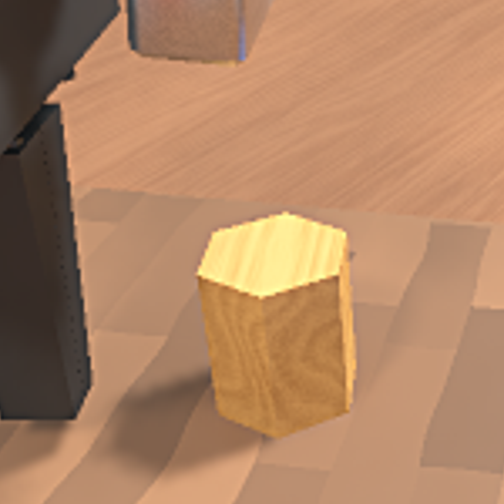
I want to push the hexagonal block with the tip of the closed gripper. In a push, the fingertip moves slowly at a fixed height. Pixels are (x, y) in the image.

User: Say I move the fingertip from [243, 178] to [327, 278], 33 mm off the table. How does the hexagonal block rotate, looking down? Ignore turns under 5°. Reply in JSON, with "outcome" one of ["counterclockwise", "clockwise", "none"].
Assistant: {"outcome": "clockwise"}
